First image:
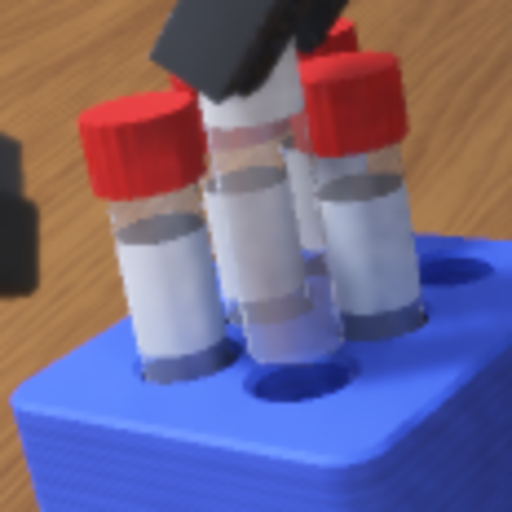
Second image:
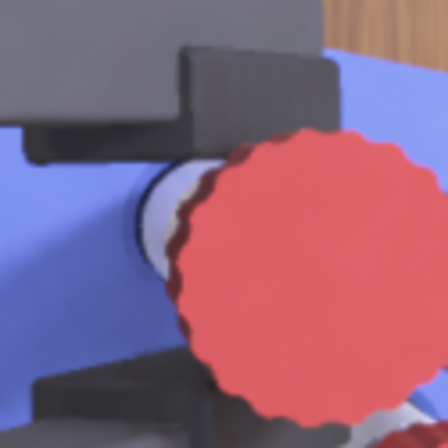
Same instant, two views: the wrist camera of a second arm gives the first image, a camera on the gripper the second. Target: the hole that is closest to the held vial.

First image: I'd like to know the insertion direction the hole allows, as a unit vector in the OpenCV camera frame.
[0.18, 0.86, 0.48]

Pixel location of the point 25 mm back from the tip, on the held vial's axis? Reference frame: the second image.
[238, 238]

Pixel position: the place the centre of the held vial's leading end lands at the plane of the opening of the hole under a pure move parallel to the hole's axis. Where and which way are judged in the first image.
[301, 375]

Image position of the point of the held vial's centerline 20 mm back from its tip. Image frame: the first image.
[273, 219]

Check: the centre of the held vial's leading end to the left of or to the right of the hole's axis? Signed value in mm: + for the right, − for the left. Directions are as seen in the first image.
0.0

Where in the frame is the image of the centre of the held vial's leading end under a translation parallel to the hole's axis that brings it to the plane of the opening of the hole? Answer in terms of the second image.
[207, 224]

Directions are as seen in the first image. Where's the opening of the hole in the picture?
[301, 376]

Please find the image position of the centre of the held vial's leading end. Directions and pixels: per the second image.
[211, 226]

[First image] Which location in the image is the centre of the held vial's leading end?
[297, 350]

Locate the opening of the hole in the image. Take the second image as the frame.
[207, 224]

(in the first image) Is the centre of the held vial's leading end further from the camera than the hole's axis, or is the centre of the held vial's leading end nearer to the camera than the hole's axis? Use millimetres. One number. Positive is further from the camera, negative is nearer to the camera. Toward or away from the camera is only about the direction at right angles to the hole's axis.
0.1

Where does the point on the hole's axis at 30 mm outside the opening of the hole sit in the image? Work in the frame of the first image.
[266, 179]

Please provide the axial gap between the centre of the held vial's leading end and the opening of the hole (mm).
4.1

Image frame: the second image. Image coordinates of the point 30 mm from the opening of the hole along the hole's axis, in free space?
[238, 238]

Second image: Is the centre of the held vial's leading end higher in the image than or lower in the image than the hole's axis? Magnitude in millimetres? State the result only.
0.1 mm lower
